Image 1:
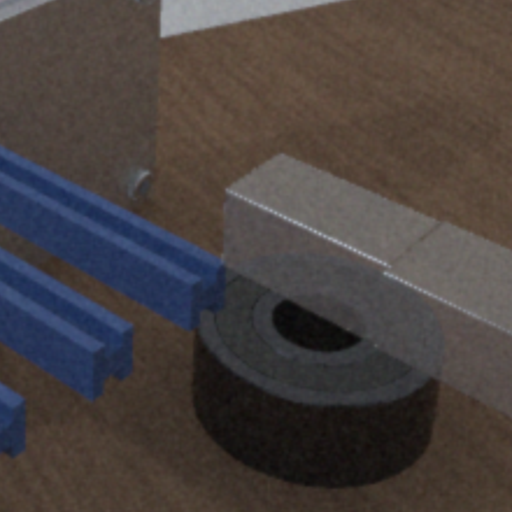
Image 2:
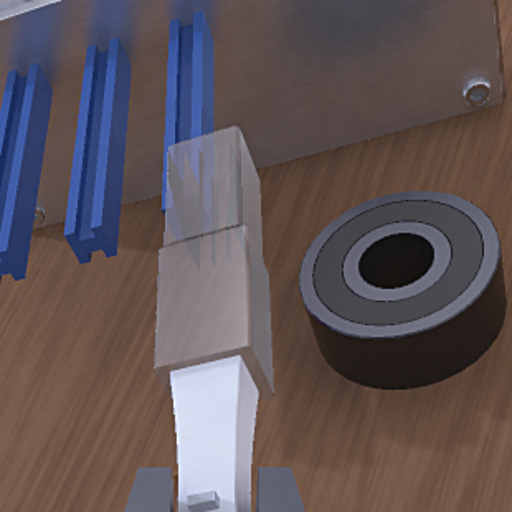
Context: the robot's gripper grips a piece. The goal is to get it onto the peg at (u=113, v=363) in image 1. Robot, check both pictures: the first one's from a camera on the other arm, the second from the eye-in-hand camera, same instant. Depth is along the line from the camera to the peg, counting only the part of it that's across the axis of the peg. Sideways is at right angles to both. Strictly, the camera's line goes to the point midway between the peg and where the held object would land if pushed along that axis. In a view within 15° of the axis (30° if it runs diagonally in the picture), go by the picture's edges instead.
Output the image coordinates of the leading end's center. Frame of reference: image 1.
[251, 208]
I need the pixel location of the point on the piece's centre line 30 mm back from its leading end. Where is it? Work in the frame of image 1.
[458, 306]
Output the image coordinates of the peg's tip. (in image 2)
[90, 245]
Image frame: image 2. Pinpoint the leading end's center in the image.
[214, 164]
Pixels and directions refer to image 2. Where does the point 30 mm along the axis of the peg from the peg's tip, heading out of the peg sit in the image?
[78, 370]
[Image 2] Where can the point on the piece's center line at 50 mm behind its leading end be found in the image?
[214, 395]
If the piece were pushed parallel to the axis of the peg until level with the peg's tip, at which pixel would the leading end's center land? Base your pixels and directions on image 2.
[214, 164]
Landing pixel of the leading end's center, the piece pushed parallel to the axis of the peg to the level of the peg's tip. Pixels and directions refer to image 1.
[250, 208]
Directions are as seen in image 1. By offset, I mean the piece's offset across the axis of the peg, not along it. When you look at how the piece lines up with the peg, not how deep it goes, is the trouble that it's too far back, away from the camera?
Yes
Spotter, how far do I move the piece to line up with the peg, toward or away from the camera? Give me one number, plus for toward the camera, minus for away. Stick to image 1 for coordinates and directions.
+14 mm
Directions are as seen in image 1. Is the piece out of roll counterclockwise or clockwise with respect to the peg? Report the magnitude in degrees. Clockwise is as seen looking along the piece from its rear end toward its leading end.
counterclockwise, 1.4°
